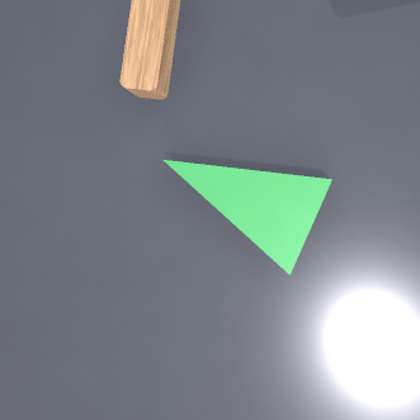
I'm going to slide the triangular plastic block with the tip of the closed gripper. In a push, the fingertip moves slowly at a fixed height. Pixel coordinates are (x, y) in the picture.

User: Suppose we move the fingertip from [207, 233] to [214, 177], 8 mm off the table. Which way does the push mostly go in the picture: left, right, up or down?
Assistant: up

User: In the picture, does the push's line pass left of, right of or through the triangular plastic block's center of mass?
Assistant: Left of it

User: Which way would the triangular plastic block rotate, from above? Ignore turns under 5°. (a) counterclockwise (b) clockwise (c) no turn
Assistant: b
